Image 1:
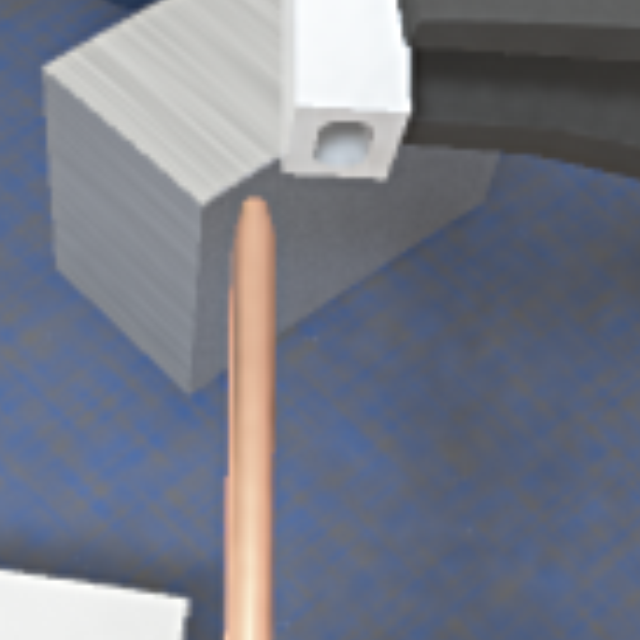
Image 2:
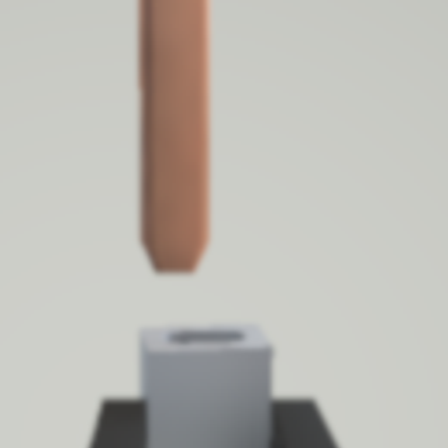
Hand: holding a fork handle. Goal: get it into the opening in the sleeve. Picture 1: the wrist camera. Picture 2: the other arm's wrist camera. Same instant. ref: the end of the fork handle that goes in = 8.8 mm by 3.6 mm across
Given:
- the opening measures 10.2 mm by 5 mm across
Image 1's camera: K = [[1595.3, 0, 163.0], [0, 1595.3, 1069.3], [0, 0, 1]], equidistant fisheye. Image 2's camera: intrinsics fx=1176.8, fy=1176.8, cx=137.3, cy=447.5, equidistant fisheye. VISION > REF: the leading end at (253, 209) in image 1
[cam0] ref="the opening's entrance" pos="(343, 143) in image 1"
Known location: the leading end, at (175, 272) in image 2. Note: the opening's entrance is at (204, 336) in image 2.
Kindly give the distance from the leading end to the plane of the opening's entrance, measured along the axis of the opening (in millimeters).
6.2
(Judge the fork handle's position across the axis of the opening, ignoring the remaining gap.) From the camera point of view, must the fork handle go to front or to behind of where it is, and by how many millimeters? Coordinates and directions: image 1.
To front, 1.8 mm
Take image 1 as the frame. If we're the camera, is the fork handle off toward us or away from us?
away from us
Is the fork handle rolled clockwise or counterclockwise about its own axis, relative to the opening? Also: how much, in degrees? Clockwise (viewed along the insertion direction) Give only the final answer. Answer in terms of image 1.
1.6° clockwise
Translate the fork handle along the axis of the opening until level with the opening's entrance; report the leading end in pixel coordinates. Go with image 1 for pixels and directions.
(253, 150)
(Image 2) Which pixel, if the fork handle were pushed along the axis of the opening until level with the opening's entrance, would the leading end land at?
(175, 319)
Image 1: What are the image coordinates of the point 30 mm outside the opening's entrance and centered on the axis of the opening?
(344, 449)
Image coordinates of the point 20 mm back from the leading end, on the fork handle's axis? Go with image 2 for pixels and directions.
(174, 115)
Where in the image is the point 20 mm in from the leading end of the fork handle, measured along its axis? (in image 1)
(251, 412)
